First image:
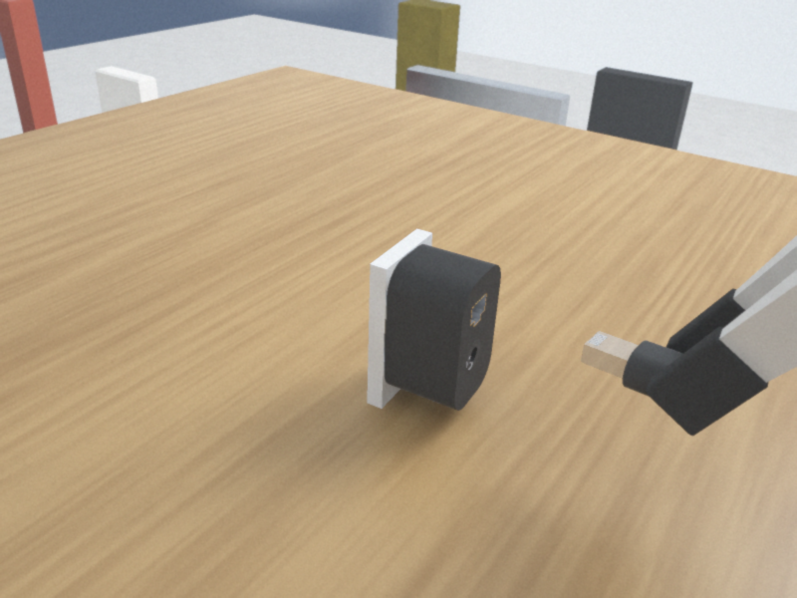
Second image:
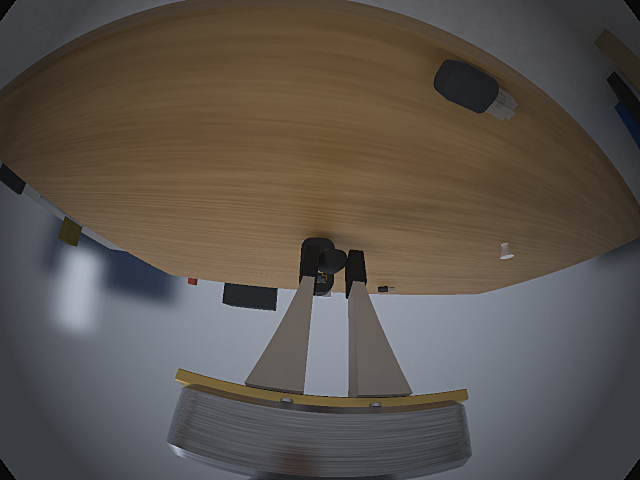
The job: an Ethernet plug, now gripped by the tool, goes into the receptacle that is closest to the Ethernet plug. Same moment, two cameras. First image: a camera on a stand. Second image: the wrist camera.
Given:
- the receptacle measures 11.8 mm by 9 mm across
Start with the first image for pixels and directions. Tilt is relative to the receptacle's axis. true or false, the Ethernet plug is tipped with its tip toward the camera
false
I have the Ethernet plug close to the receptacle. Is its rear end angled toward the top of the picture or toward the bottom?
Bottom
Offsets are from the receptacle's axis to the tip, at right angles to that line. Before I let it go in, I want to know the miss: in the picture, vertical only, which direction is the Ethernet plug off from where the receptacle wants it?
Down
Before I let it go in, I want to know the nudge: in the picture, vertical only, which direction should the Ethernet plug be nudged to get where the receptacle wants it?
Up
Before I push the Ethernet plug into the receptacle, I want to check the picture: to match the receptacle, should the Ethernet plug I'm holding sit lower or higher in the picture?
higher
